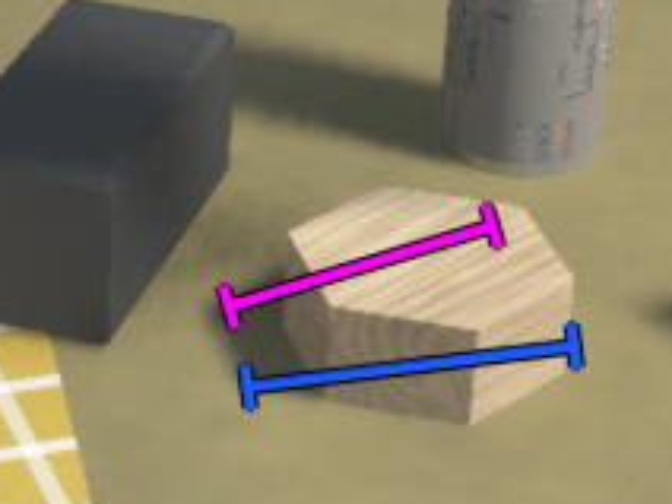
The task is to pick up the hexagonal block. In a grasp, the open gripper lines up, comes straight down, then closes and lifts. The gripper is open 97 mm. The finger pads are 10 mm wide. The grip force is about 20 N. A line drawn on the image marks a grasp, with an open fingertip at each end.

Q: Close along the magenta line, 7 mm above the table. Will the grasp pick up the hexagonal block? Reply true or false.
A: false
